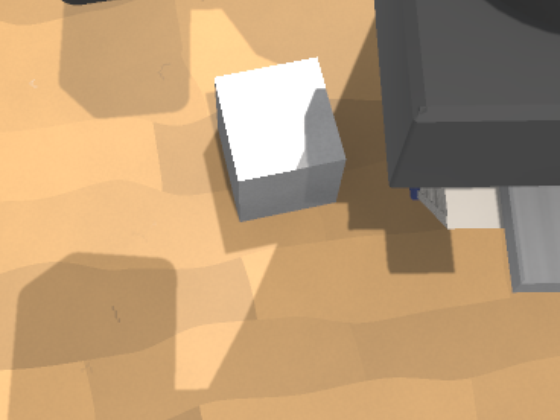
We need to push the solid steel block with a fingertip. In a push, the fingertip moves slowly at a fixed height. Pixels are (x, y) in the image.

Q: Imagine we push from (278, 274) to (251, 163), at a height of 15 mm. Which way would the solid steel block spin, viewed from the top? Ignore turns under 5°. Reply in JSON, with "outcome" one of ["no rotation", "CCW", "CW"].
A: {"outcome": "CW"}
